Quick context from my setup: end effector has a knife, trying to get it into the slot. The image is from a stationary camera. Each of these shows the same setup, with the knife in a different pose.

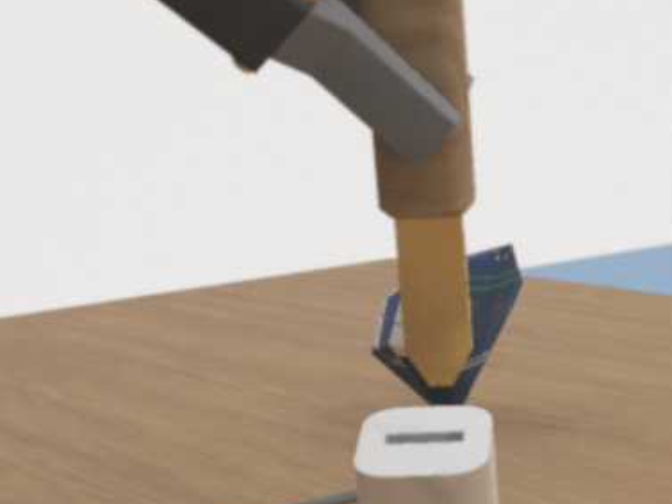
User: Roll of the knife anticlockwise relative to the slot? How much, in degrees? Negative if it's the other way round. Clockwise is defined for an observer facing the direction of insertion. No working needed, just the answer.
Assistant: -3
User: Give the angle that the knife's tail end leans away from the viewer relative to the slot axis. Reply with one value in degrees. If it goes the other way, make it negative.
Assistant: 3
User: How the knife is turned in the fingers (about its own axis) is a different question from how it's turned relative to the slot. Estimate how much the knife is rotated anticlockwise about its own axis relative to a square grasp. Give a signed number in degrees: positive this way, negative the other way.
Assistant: 0
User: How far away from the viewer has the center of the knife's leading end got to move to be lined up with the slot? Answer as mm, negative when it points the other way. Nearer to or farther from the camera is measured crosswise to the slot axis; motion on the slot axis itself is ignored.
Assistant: -2
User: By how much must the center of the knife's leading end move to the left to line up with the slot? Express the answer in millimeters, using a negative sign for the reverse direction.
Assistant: 5
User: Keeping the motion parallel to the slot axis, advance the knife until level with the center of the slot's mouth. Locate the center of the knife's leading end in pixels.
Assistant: (445, 432)
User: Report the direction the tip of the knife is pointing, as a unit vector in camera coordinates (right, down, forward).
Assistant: [0.06, 0.91, 0.42]

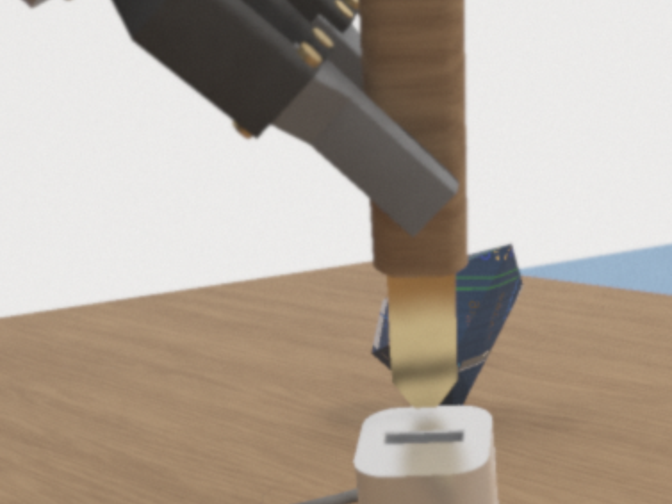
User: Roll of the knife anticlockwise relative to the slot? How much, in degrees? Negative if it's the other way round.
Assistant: 5
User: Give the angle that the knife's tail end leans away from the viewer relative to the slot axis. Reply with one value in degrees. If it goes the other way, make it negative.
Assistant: -14
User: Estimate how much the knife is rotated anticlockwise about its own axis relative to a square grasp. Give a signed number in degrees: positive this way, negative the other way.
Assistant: 6
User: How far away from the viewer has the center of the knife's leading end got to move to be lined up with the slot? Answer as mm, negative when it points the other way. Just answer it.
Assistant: -12
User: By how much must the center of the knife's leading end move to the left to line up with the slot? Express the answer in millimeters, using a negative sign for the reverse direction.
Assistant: 1
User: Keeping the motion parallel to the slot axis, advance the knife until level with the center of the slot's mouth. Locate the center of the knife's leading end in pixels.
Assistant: (425, 412)
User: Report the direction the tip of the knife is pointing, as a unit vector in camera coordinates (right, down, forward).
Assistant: [0.01, 0.75, 0.66]

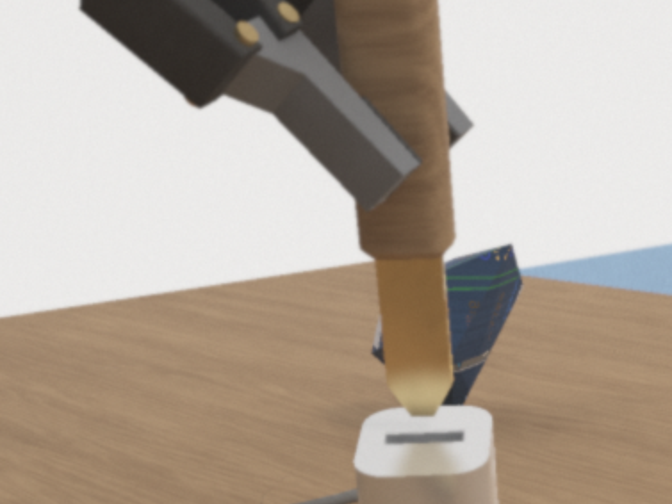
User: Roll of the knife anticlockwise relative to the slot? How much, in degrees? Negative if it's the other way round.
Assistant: -5
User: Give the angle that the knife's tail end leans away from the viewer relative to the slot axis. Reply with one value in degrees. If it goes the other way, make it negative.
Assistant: 0
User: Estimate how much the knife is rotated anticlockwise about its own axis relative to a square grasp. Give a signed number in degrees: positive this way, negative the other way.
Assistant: 16
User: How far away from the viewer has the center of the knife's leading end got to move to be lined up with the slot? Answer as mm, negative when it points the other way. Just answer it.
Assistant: -5
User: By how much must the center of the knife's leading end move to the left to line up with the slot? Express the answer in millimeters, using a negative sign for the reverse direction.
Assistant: 0
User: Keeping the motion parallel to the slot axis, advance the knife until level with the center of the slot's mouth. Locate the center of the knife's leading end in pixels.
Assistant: (424, 426)
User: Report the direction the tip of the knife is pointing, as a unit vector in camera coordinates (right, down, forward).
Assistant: [0.06, 0.88, 0.47]

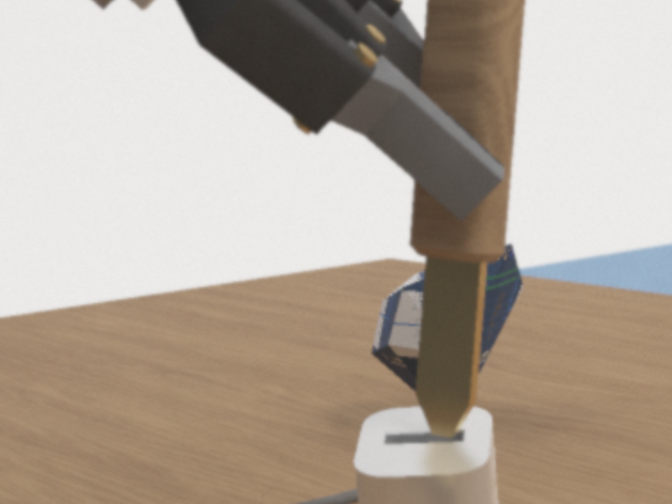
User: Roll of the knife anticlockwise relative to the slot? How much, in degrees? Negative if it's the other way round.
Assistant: -31
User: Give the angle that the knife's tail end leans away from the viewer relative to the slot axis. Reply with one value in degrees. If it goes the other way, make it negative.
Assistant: 16
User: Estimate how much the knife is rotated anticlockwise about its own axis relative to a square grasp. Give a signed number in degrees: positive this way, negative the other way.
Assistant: -32
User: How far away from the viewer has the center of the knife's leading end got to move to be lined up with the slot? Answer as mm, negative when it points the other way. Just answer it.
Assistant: 1
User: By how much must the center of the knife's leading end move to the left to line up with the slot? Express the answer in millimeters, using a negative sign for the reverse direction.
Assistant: 4
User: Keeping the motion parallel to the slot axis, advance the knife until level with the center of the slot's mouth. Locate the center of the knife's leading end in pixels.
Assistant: (442, 437)
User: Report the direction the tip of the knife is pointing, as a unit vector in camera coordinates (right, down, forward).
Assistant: [-0.08, 0.98, 0.20]

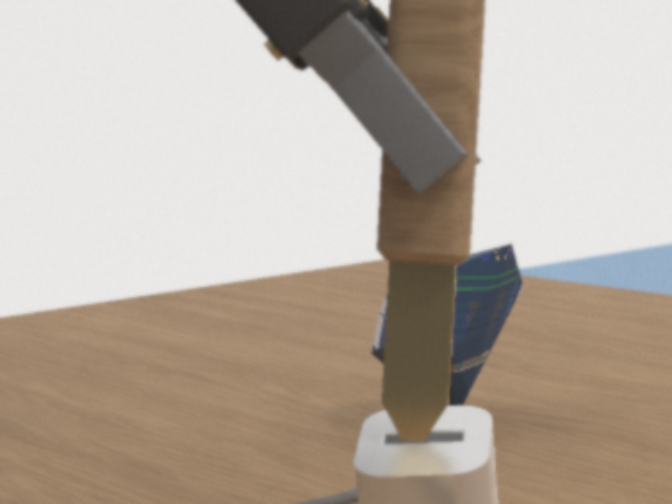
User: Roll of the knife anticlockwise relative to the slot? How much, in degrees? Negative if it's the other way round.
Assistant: -2
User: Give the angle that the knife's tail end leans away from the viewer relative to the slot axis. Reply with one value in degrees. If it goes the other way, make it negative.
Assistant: 19
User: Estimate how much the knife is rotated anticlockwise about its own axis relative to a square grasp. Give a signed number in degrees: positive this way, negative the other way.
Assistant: 3
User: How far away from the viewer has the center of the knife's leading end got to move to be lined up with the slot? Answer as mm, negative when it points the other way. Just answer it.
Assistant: 2
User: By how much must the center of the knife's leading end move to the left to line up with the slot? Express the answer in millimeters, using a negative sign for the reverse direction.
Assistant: -2
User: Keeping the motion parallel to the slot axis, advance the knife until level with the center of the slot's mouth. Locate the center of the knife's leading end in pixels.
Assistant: (413, 443)
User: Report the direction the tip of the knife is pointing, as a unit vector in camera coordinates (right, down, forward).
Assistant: [-0.06, 0.99, 0.15]

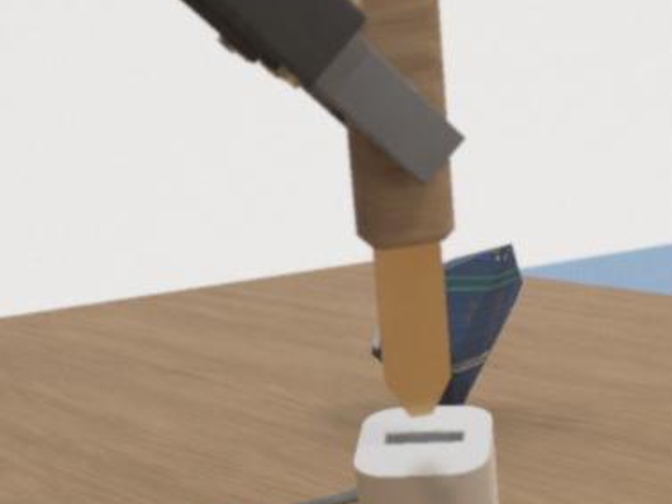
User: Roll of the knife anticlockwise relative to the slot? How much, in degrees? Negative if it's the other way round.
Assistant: 22
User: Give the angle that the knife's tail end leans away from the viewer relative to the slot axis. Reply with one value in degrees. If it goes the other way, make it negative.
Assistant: 6
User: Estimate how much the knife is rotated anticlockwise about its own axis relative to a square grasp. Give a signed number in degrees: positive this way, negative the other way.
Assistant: 0
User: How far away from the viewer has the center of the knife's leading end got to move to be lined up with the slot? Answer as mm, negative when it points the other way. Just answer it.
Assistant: 2
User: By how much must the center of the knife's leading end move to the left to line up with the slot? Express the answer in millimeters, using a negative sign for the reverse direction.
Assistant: 0
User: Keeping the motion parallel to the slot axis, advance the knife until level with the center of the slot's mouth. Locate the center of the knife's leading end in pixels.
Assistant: (422, 440)
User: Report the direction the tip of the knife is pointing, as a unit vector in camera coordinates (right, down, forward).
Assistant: [0.06, 0.93, 0.37]

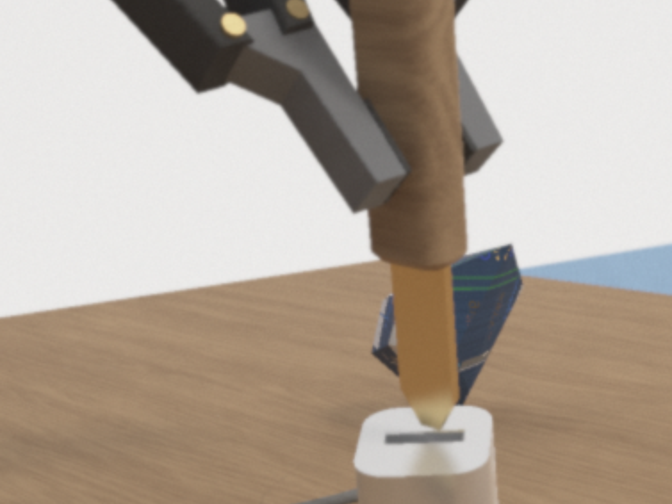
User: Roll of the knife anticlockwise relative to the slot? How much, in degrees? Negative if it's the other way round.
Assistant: -34
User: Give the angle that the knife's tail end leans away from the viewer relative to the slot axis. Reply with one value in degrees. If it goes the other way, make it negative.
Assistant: 1
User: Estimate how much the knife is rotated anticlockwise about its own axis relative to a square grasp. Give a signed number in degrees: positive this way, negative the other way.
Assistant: 11
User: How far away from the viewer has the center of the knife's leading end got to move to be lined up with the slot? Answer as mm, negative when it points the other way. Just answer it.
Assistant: 0
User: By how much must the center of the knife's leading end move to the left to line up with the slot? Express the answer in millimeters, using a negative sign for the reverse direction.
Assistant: 2
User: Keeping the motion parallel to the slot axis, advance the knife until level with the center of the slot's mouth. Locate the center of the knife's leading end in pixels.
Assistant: (432, 436)
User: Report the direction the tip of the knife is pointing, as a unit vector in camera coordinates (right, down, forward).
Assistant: [0.05, 0.89, 0.46]

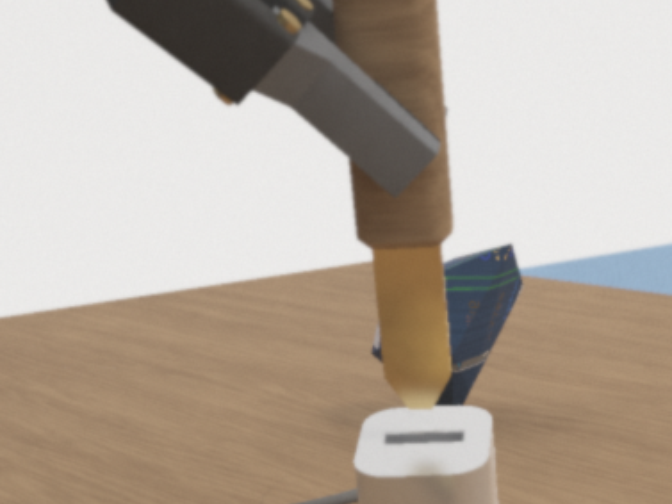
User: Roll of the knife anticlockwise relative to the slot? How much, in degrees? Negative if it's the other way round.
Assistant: 0
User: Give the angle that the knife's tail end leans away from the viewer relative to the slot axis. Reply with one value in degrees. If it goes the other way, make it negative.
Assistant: 0
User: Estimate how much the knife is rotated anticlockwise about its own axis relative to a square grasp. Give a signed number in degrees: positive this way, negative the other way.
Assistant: 0
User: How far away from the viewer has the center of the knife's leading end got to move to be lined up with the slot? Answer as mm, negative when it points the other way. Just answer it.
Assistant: 0
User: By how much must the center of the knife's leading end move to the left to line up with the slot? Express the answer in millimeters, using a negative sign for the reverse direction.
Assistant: 0
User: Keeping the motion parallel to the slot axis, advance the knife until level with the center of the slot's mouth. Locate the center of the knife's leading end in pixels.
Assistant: (423, 437)
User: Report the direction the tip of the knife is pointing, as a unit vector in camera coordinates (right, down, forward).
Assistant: [0.06, 0.88, 0.47]
